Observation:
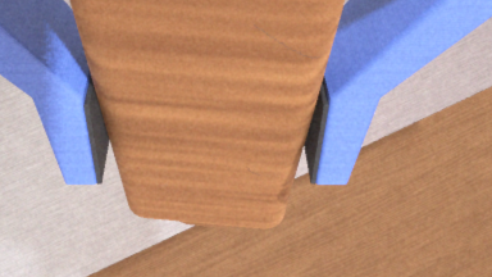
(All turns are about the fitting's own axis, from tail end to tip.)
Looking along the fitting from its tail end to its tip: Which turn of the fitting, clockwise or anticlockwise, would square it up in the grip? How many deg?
6° anticlockwise
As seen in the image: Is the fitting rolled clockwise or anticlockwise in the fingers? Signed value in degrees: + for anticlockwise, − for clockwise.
-6
